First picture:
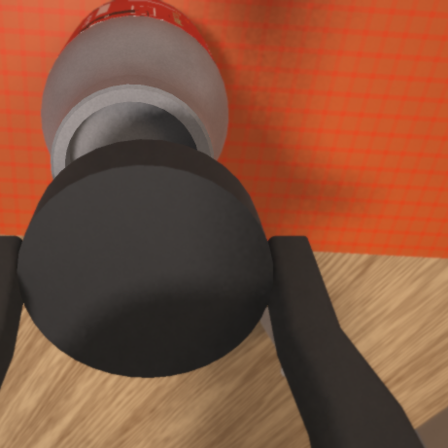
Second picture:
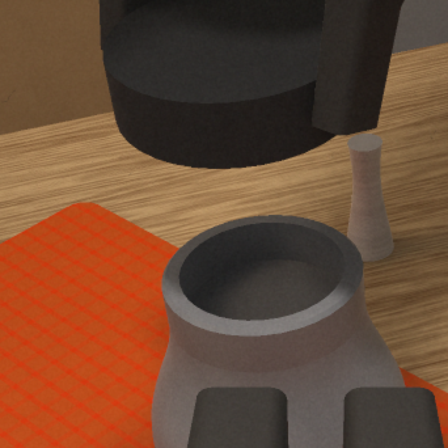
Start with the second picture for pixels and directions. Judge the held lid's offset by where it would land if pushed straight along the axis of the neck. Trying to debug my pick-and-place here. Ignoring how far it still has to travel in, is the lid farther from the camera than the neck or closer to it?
Farther
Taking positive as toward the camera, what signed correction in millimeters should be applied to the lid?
+5.6 mm
